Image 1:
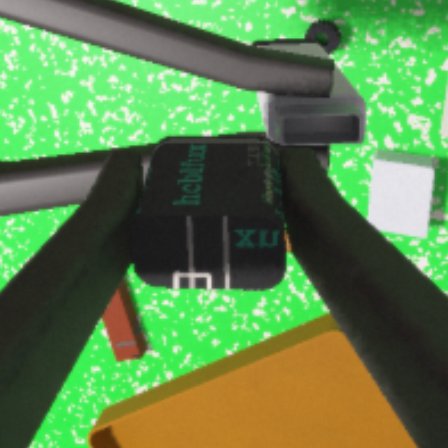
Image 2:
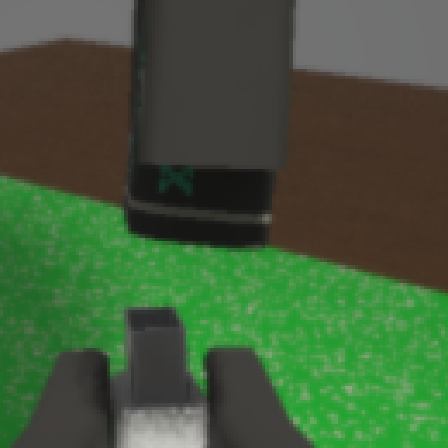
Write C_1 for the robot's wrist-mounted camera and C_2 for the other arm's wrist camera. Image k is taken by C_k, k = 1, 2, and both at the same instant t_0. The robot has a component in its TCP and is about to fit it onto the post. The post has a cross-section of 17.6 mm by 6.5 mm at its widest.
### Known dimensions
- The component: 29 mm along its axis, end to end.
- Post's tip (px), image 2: [152, 318]
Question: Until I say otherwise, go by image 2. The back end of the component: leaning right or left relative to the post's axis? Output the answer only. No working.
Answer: Right
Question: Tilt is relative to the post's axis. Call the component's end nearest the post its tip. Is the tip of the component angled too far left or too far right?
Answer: Too far left
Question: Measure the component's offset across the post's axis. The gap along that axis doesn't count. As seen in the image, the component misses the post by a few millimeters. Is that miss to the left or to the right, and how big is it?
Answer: To the right, 4 mm
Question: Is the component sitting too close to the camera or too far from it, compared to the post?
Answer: Too close
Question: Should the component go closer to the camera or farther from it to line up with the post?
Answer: Farther
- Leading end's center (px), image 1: [215, 165]
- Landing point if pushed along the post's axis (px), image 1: [215, 145]
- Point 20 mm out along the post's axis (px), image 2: [144, 150]
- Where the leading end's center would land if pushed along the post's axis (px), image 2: [195, 352]
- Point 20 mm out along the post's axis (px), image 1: [336, 161]
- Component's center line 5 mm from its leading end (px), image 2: [194, 178]
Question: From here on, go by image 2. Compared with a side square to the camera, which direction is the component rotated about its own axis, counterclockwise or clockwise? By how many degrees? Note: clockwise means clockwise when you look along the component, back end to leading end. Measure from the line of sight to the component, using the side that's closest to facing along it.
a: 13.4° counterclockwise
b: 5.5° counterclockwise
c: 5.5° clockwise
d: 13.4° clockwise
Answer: b
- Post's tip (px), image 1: [321, 129]
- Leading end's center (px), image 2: [189, 228]
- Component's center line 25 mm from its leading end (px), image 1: [209, 238]
